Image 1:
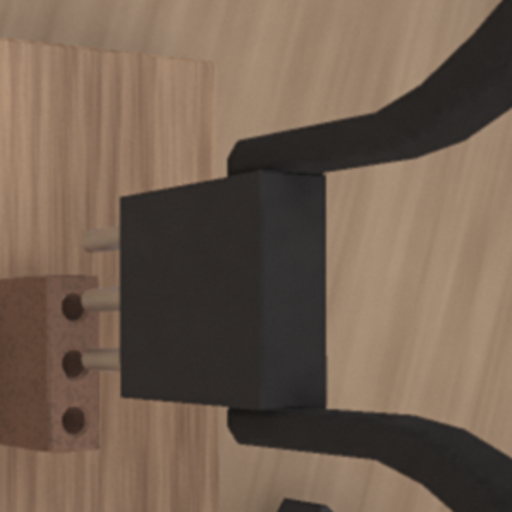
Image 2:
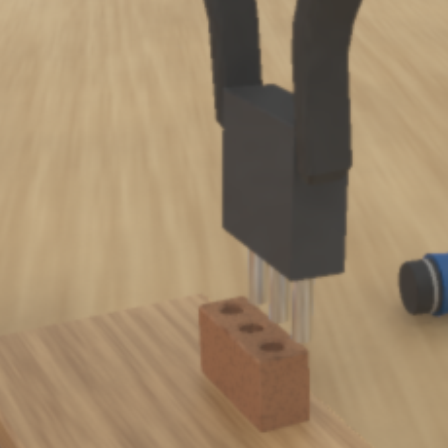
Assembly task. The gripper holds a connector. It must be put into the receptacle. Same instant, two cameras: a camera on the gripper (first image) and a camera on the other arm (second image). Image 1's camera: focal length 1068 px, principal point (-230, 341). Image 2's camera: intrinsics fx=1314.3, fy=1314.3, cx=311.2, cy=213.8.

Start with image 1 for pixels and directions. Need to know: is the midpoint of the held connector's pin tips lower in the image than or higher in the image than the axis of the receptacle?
higher

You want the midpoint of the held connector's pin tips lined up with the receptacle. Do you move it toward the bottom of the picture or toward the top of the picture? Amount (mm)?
down, 8.8 mm

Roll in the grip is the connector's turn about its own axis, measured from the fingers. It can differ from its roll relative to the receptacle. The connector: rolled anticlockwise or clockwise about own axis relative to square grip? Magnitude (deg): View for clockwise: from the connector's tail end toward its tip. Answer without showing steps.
0°

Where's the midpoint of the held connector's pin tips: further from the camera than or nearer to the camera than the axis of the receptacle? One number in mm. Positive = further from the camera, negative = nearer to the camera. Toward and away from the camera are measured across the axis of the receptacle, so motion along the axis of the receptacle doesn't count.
-1.0

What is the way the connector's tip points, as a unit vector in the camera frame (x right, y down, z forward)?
[-0.34, -0.01, 0.94]

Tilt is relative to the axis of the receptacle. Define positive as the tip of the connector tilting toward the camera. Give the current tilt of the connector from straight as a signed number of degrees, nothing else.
-3

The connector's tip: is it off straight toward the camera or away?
Away, by 3°.

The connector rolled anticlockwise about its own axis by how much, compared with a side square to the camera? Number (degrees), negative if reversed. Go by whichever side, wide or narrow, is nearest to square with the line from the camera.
-3

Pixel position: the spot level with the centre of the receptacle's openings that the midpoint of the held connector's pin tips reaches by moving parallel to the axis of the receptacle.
(69, 301)

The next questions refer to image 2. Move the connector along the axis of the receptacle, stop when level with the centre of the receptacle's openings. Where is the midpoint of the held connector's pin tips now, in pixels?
(279, 345)

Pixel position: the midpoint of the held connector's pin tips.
(279, 319)

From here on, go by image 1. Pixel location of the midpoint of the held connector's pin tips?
(91, 300)

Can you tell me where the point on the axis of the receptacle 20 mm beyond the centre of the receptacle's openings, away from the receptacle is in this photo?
(179, 368)

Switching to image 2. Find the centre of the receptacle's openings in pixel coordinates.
(251, 326)

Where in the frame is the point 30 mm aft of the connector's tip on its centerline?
(283, 135)

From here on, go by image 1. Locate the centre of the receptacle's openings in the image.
(75, 363)

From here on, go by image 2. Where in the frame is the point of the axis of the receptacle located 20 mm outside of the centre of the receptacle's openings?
(247, 211)

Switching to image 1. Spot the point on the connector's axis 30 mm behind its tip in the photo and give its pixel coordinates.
(260, 292)

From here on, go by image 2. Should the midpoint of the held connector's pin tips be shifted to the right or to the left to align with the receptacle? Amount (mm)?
left, 4.5 mm

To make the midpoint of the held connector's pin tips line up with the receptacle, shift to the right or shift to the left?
left
